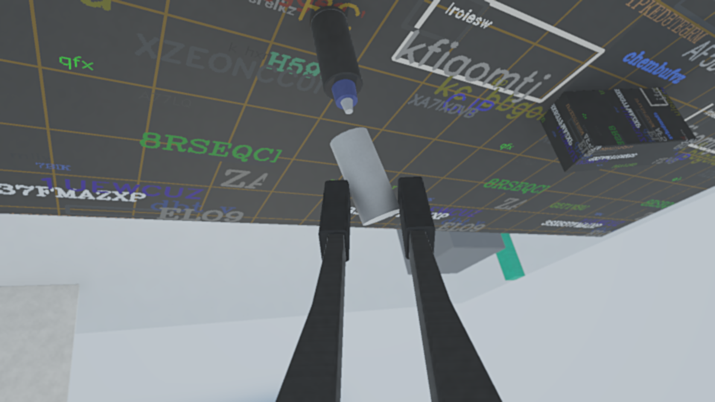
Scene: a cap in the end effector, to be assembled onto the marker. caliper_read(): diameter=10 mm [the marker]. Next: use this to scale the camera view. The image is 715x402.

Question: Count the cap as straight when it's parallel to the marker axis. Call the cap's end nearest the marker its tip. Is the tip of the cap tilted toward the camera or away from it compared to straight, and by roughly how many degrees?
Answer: Toward the camera, 17°
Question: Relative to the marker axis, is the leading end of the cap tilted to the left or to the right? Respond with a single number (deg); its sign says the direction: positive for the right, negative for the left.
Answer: -10
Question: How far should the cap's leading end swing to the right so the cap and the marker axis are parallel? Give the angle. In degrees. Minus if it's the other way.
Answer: +10
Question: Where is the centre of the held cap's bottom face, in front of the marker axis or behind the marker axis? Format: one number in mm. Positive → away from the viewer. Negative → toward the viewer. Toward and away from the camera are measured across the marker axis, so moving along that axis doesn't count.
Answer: -3.4
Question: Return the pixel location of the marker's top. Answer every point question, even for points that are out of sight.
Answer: x=349, y=111
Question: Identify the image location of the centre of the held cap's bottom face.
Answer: x=348, y=136
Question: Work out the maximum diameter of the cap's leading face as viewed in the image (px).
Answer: 39 px
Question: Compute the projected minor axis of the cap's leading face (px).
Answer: 12 px
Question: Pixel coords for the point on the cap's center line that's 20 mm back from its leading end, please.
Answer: x=368, y=183
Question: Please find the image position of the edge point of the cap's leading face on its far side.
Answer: x=348, y=142
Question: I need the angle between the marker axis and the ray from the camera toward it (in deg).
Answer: 52°
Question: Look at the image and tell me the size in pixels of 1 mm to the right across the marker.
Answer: 2.5
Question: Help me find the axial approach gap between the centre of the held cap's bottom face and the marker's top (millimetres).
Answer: 14.3 mm
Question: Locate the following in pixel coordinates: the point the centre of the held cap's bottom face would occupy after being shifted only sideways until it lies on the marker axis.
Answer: x=355, y=140
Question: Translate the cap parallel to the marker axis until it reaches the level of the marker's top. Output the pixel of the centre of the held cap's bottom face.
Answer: x=341, y=107
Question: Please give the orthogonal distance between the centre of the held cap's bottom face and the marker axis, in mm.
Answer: 4.1 mm
